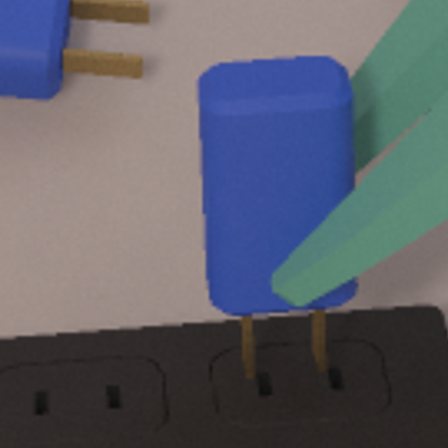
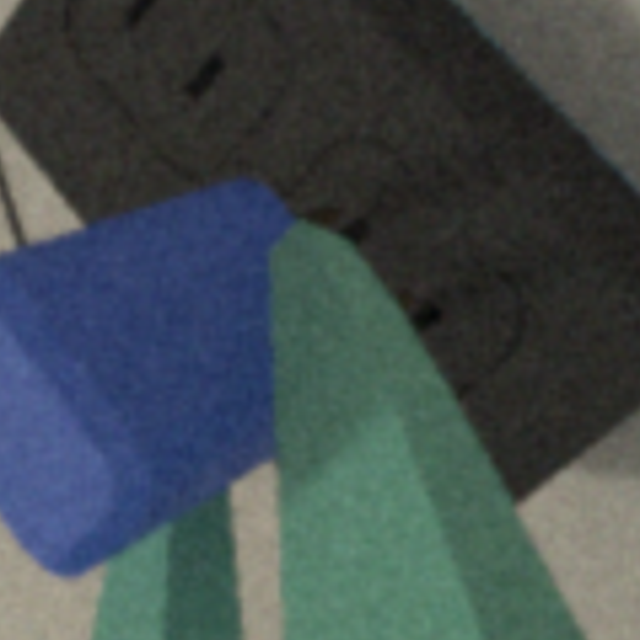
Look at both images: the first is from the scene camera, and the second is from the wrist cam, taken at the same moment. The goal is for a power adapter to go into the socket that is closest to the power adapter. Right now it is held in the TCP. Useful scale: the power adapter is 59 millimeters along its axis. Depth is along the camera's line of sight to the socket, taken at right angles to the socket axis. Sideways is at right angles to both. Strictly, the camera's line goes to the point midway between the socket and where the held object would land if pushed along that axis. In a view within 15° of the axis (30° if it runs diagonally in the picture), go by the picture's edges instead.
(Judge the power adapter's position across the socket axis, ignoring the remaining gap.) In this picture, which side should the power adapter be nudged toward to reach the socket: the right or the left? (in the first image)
It should be nudged toward the right.
